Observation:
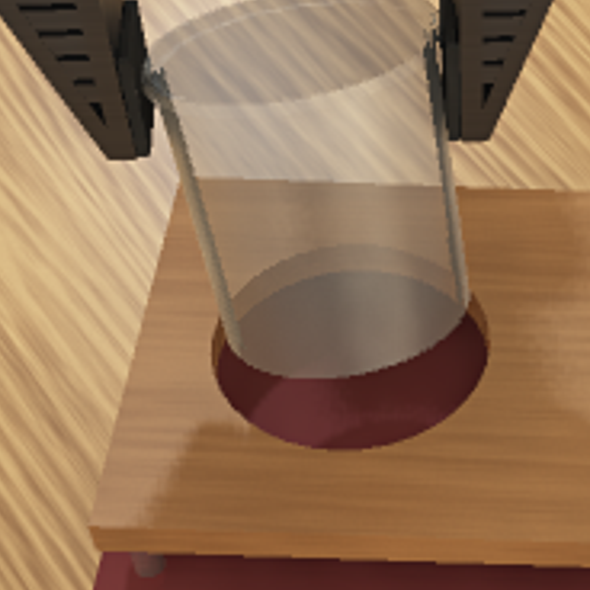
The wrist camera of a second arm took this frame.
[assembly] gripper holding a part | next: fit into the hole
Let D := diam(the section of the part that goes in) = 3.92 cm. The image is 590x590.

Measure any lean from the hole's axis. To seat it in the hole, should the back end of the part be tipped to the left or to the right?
right
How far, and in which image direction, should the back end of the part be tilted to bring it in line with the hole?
6° to the right
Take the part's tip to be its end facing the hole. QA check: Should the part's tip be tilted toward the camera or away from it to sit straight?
The tip should be tilted 16° away from the camera.
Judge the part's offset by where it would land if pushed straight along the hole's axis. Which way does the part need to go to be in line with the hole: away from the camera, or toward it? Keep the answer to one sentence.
It needs to go away from the camera.
